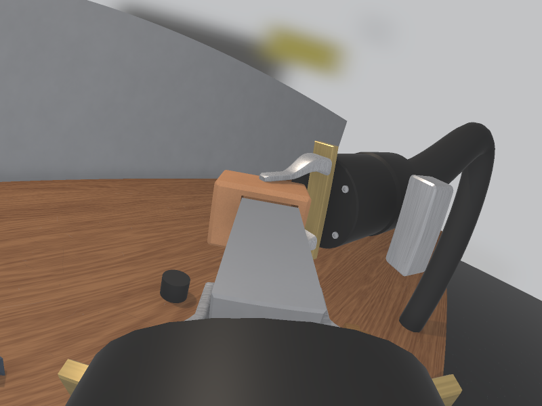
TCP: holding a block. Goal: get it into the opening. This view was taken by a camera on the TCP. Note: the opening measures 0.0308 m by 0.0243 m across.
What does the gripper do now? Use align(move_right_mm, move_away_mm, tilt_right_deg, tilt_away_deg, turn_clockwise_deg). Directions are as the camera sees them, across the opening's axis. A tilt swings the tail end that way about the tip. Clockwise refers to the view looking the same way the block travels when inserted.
align(-0.2, 0.2, 0, 0, 0)
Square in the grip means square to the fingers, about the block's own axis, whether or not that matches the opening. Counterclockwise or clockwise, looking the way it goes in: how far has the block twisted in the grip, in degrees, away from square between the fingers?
clockwise, 8 degrees
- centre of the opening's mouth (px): (265, 221)
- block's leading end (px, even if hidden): (266, 223)
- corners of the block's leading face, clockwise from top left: (243, 198), (296, 208), (288, 245), (237, 236)
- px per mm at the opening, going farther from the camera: 1.7
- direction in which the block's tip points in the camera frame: [0.00, -0.31, 0.95]
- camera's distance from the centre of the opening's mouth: 15.6 cm
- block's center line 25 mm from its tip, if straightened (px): (265, 243)
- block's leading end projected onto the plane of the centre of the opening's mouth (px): (266, 221)
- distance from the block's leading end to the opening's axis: 0 mm
